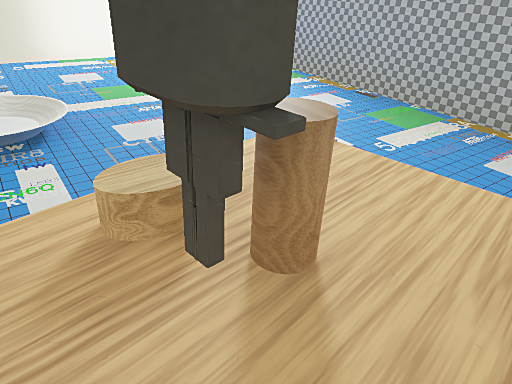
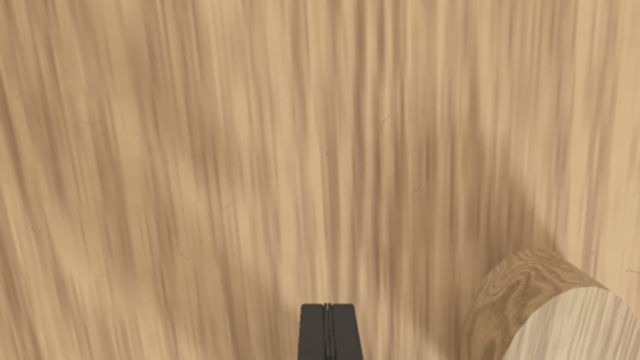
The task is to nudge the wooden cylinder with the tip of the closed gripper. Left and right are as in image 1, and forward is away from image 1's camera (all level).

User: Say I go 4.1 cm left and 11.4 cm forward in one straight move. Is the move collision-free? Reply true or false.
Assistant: false
